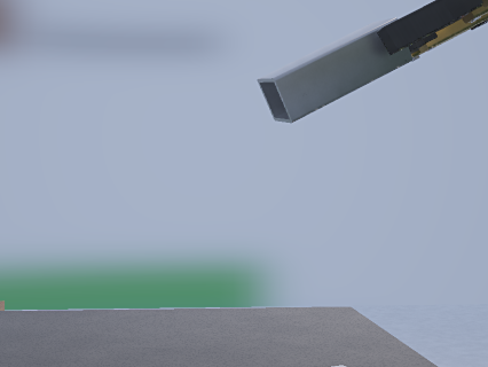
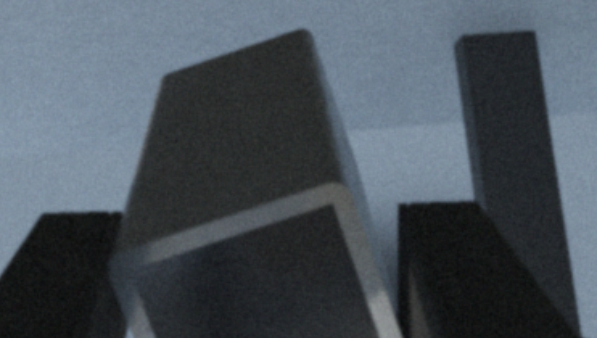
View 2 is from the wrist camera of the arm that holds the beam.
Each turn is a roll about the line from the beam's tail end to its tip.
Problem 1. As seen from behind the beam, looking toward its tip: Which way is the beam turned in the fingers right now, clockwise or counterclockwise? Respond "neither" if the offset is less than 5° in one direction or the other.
Counterclockwise
